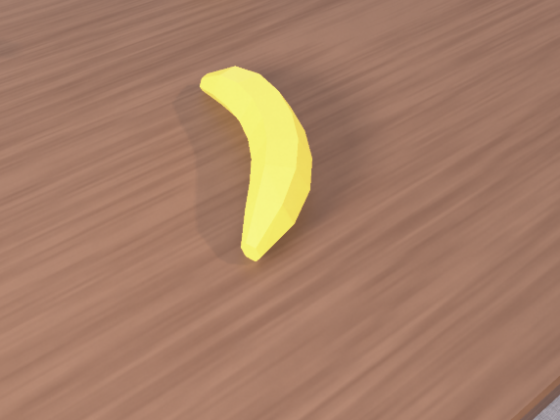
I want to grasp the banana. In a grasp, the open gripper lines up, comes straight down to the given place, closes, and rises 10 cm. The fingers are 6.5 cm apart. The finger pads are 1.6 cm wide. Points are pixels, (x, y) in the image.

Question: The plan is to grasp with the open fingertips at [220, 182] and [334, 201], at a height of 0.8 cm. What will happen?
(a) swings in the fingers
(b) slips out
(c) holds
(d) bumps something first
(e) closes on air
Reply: c
